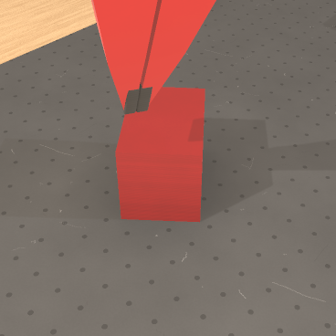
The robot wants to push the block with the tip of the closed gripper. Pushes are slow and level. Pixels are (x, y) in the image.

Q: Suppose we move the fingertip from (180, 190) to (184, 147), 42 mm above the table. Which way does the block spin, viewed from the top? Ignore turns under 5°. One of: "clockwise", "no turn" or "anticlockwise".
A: anticlockwise
